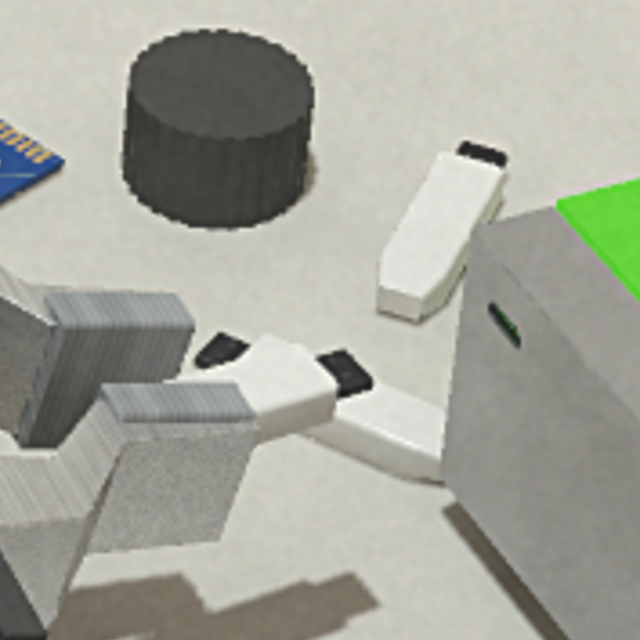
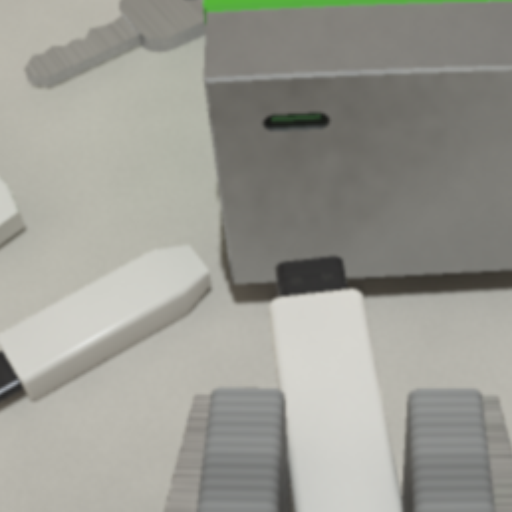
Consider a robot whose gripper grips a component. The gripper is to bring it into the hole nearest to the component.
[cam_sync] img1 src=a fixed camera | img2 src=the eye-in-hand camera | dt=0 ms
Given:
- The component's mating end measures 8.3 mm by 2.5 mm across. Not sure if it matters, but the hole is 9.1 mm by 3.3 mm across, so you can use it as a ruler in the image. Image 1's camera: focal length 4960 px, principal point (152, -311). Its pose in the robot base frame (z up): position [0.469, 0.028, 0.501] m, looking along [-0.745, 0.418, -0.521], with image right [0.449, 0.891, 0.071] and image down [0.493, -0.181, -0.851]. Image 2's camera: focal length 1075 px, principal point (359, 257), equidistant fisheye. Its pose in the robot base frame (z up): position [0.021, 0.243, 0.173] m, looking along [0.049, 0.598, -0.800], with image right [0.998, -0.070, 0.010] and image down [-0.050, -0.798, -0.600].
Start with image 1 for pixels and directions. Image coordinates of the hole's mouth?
(504, 325)
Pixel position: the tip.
(358, 369)
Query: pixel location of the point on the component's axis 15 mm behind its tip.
(266, 396)
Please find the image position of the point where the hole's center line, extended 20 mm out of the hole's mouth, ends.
(379, 359)
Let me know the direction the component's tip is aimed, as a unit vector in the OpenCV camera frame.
[0.85, -0.18, 0.50]
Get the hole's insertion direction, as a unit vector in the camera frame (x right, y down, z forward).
[0.89, -0.18, 0.42]
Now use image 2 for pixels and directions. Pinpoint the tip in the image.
(308, 264)
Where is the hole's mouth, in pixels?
(296, 122)
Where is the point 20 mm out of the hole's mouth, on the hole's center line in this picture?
(301, 239)
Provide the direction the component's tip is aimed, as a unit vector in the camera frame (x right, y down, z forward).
[-0.15, -0.77, 0.63]
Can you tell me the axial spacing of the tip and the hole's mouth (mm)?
24 mm
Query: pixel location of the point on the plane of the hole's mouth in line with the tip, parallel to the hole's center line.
(301, 122)
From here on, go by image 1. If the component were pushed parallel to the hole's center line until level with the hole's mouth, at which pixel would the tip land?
(507, 328)
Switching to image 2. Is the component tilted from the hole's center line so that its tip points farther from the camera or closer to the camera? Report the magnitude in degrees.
Farther, 2°
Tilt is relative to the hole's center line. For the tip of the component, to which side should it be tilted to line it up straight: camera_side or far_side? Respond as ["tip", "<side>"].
["tip", "camera_side"]
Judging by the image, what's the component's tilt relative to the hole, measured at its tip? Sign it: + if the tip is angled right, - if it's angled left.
-4°
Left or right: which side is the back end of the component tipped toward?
Right
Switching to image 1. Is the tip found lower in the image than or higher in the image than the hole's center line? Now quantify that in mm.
Lower, 1 mm
